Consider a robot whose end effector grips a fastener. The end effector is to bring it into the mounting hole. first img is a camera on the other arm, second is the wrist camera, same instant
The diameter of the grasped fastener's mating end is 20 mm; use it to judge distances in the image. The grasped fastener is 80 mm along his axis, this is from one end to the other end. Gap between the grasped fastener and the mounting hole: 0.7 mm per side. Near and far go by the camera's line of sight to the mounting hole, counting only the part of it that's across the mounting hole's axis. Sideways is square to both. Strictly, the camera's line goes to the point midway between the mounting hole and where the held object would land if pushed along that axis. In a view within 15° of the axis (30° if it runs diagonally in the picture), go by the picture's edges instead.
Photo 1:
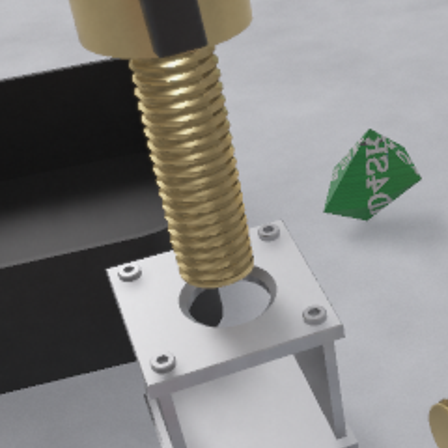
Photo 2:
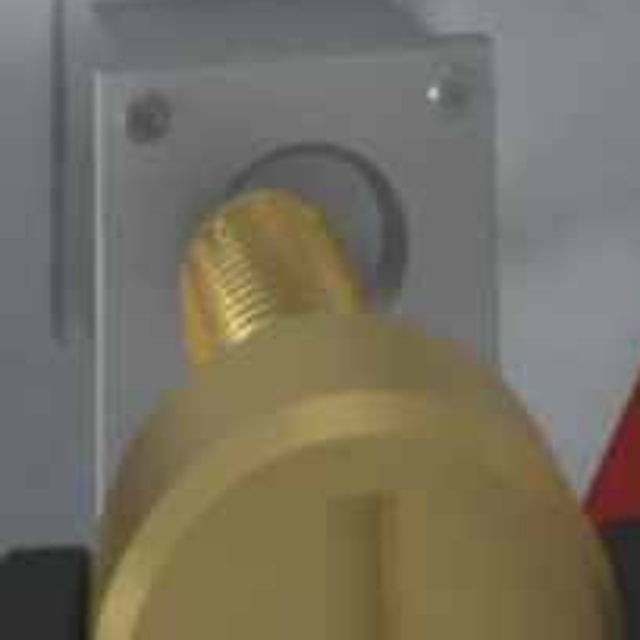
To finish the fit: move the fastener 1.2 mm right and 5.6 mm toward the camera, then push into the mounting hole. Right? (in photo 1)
No. Swing the fastener's rear end 7° toward the camera, pivoting on its tip. Then make that move, and push it straight in.
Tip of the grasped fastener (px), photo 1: (217,268)
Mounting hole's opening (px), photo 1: (227,294)
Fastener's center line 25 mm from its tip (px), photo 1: (199,181)
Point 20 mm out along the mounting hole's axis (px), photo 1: (214,231)
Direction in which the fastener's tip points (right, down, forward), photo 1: [0.06, 0.79, 0.61]
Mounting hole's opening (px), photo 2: (306,253)
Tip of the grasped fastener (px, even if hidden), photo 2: (266,275)
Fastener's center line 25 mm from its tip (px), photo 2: (287,365)
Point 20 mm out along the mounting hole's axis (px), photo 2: (347,322)
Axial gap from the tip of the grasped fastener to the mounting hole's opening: 4.3 mm
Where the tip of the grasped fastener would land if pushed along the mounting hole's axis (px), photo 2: (258,261)
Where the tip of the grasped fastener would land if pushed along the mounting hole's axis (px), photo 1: (220,281)
